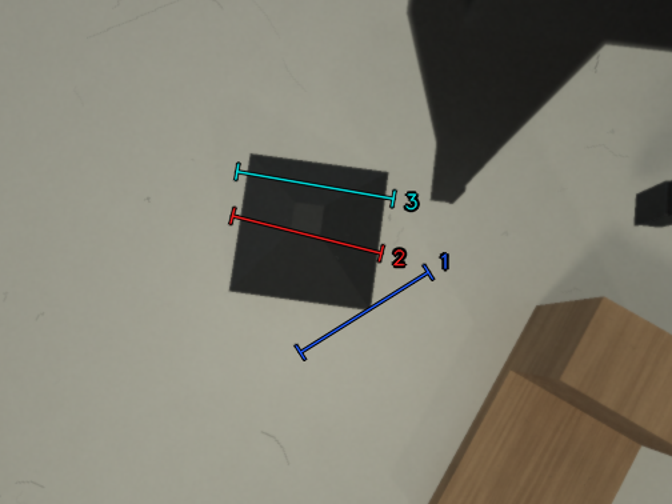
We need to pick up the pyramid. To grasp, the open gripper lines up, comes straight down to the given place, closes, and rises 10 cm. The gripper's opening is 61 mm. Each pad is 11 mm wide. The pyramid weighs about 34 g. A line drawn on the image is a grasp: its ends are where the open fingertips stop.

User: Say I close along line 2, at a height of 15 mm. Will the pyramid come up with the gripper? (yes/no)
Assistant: no
